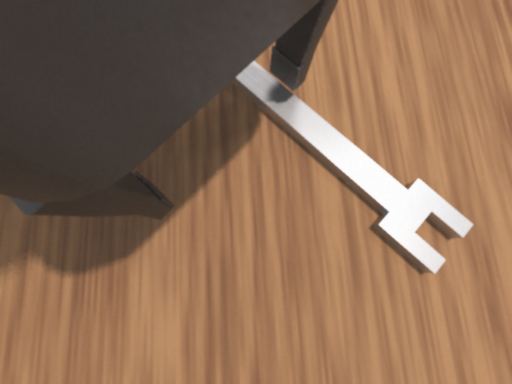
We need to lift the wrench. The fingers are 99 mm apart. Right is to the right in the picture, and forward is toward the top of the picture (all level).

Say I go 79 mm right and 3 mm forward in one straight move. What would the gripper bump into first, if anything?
Nothing
